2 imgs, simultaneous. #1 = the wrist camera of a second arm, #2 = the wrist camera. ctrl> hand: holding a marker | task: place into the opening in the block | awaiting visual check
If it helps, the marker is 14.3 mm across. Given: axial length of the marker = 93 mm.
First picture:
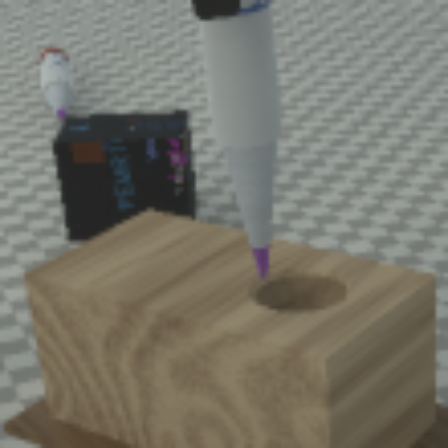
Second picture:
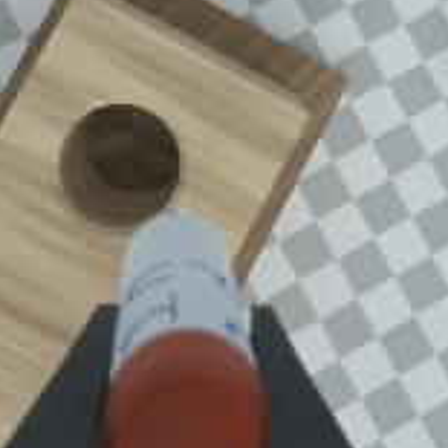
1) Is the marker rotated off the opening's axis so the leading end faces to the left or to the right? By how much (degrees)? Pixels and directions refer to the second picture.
4.2° left

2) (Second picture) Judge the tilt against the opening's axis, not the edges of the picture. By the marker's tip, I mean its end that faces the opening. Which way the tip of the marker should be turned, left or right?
It should be turned to the right.

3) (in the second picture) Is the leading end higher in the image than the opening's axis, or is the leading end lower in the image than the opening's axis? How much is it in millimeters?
6.8 mm lower

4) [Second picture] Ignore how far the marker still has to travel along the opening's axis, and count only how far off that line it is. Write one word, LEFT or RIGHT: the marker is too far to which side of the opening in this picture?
RIGHT

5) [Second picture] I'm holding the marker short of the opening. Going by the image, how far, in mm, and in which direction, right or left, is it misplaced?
9.9 mm, right

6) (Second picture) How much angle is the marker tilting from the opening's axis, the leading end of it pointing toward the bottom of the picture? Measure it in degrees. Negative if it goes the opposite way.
-1.1

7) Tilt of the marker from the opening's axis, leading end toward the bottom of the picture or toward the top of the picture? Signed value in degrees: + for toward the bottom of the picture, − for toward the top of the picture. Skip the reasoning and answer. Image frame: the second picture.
-1.1

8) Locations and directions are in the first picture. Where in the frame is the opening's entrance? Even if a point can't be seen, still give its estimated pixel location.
(301, 288)

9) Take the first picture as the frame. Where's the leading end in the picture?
(264, 277)

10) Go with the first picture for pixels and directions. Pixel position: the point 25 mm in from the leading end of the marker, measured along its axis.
(252, 171)

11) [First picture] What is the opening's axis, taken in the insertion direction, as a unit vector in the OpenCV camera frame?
[0.04, 0.84, 0.54]

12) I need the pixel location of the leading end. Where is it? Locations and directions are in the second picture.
(173, 214)

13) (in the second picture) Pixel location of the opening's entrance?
(118, 166)

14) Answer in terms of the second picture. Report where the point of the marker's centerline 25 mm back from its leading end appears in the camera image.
(175, 251)

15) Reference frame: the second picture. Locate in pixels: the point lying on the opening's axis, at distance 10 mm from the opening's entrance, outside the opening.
(112, 175)

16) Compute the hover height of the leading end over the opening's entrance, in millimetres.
7.3

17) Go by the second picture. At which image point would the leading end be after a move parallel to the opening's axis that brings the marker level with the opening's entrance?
(175, 206)

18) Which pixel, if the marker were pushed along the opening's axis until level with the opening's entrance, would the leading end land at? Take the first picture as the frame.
(266, 307)

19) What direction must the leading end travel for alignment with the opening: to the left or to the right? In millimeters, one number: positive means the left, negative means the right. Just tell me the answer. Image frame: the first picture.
-8.2

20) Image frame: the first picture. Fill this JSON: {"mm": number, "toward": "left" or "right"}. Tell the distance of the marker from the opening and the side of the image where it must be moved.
{"mm": 8.2, "toward": "right"}
